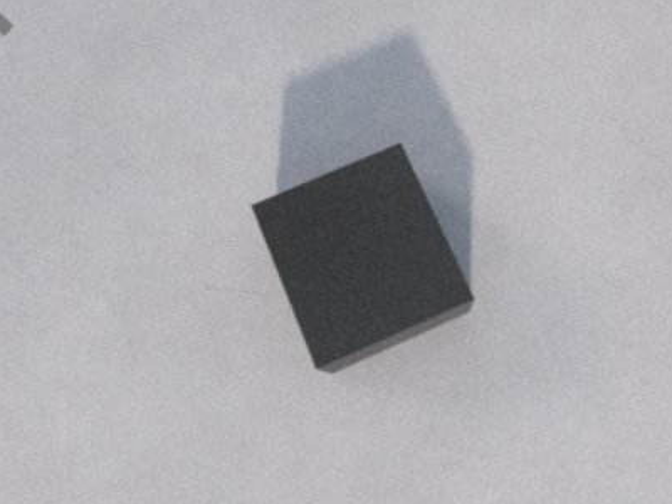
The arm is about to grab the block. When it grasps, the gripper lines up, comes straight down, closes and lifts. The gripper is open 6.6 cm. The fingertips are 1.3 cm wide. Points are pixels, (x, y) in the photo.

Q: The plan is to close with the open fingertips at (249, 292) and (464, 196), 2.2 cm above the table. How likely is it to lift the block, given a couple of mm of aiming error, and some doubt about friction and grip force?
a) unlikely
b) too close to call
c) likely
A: b
